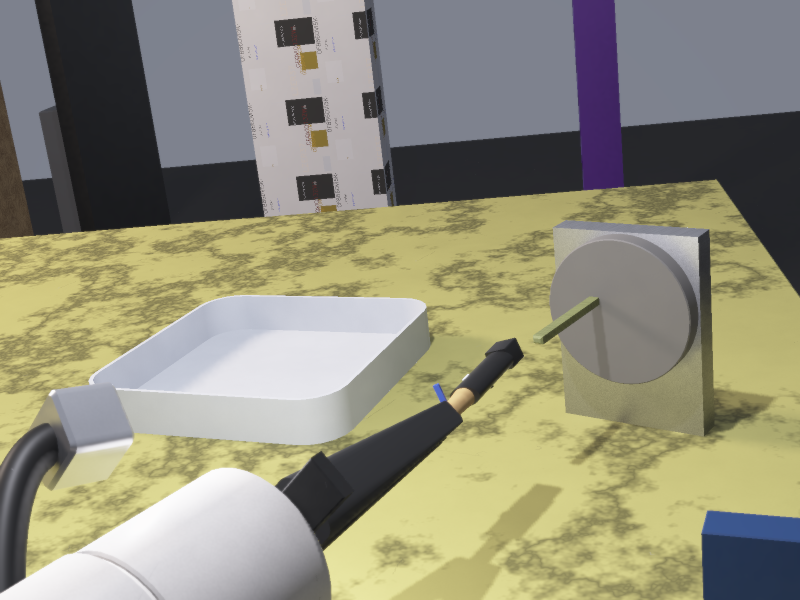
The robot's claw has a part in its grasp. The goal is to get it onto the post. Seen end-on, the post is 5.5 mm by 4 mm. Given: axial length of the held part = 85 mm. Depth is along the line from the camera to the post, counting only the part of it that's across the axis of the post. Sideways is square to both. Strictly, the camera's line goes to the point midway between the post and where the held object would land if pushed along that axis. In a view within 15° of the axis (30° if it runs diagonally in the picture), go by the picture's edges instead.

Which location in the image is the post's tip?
x=537, y=340
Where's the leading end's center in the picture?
x=510, y=349
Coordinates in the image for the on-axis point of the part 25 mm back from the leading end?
x=486, y=374
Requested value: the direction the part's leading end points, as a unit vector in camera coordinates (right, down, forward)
[0.50, -0.42, 0.76]
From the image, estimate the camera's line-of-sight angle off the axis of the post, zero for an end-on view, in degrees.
36
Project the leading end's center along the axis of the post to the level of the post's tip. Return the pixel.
x=535, y=332
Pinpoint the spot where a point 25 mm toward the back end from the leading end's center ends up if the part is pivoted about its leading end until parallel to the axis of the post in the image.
x=481, y=368
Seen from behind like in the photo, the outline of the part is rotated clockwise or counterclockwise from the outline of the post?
counterclockwise
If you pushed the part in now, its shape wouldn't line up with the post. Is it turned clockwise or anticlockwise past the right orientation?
It's turned anticlockwise past it.
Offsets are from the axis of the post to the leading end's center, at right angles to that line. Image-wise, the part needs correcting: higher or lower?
Lower
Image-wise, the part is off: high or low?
High
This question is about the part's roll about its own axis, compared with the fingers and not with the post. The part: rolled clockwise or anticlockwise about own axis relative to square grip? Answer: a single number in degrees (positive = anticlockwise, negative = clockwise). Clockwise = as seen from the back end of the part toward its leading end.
-27
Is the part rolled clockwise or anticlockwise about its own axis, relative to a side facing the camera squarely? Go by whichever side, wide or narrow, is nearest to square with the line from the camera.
clockwise
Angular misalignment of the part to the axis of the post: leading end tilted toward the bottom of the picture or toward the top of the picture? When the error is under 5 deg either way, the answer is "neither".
up
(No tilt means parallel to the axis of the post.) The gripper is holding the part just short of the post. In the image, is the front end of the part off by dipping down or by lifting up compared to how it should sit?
up
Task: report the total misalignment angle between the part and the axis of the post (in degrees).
7
